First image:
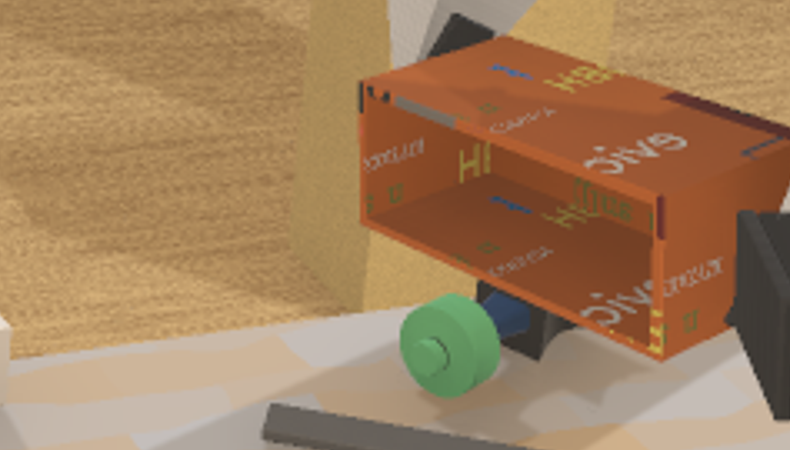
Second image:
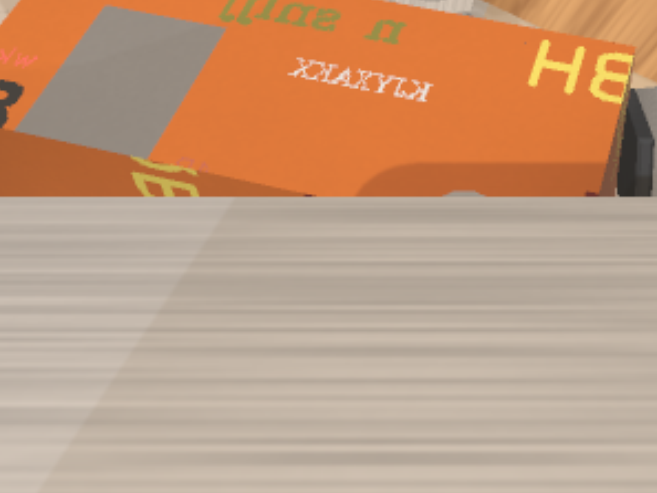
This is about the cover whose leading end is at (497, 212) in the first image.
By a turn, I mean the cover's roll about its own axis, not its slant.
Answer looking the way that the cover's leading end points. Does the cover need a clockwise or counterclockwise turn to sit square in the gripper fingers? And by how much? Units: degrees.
Counterclockwise, 15°

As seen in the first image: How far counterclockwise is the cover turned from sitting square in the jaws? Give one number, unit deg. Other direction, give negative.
15

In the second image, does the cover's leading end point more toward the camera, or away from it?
Away
